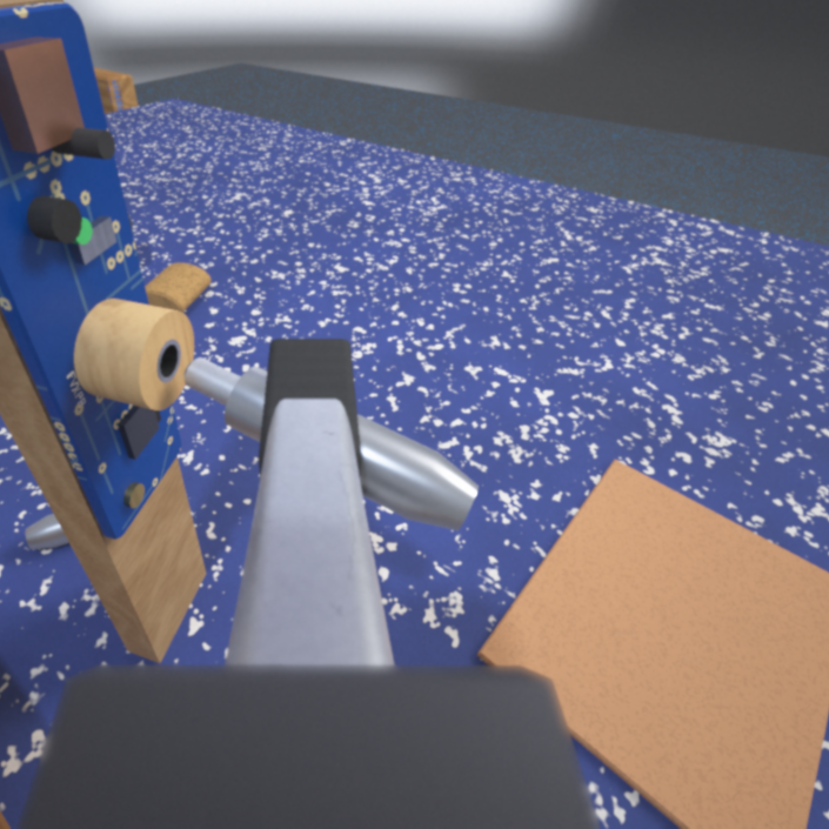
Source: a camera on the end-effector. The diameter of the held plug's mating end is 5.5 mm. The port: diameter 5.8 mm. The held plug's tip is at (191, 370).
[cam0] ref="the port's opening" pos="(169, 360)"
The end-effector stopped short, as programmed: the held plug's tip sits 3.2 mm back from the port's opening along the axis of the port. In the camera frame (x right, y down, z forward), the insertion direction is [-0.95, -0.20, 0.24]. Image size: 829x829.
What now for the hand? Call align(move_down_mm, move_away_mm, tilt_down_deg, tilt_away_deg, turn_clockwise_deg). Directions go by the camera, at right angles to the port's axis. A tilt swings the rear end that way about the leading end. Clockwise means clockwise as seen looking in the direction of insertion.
align(-0.8, -2.4, -12, 3, 0)
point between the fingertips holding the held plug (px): (310, 408)
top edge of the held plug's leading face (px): (195, 360)
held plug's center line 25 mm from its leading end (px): (316, 432)
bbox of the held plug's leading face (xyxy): [183, 360, 197, 380]
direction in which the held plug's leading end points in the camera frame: [-0.87, -0.40, 0.29]
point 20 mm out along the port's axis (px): (278, 385)
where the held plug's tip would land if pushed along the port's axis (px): (174, 366)
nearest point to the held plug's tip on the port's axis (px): (185, 364)
